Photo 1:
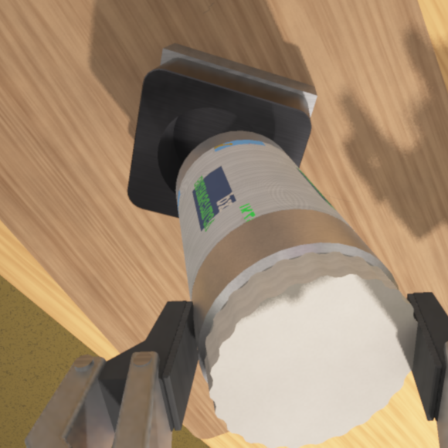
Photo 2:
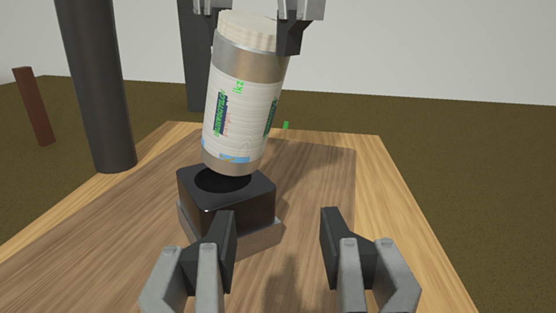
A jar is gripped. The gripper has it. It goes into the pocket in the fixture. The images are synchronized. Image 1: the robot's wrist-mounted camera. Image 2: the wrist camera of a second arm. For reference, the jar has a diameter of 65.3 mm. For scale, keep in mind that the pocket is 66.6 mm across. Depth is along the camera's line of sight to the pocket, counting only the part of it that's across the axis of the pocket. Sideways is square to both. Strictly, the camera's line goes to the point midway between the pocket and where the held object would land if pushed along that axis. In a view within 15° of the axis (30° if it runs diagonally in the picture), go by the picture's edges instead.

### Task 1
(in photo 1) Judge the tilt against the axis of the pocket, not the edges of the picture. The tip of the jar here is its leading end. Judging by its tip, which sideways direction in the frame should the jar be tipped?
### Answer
Right
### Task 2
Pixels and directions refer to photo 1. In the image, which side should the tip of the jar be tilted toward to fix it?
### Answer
Right
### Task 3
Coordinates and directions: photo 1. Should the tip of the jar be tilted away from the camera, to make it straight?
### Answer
No
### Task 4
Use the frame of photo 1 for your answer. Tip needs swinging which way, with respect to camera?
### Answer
Toward the camera.
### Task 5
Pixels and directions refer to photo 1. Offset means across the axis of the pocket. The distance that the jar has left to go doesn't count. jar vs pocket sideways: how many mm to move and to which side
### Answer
18.5 mm, left
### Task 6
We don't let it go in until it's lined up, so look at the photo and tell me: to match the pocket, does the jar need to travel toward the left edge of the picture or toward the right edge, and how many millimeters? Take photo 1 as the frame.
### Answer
Toward the left edge, 18.5 mm
